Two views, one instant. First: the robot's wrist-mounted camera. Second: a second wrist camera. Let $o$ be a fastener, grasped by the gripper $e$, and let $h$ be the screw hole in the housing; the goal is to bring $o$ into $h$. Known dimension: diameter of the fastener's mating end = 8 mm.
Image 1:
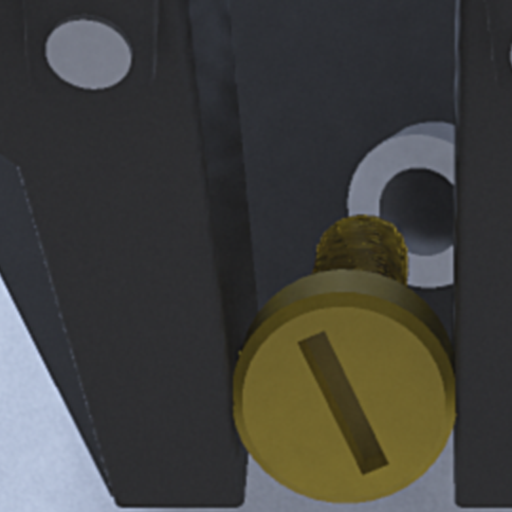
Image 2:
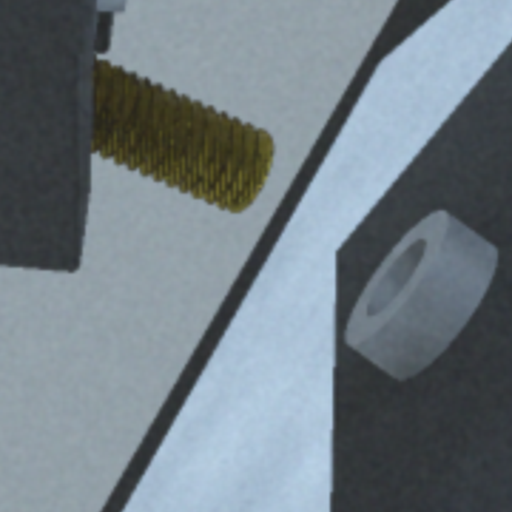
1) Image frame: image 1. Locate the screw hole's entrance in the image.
(421, 212)
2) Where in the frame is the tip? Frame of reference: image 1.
(362, 258)
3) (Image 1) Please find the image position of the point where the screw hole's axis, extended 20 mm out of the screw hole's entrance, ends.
(344, 272)
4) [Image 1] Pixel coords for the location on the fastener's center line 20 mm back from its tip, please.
(353, 331)
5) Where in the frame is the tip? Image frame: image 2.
(251, 173)
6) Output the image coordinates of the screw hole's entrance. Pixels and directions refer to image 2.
(396, 277)
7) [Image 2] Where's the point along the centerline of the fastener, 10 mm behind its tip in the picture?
(150, 129)
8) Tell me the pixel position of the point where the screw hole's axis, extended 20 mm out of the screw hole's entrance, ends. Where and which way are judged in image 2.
(209, 143)
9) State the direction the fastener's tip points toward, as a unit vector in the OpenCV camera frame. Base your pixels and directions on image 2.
[0.89, 0.38, 0.27]
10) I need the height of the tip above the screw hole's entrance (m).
0.0155
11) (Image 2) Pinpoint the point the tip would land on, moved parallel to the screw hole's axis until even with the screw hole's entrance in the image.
(395, 277)
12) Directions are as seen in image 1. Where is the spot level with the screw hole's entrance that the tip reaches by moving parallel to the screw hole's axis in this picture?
(421, 212)
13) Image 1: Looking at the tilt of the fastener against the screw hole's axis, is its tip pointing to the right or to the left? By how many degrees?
18° left
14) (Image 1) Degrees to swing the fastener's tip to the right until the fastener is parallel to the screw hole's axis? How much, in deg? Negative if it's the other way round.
18
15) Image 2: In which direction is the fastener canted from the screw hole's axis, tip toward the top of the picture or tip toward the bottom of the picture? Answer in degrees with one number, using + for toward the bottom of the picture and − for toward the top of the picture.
-11
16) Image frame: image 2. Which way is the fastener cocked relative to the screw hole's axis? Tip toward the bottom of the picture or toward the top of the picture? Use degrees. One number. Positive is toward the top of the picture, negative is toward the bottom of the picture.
11
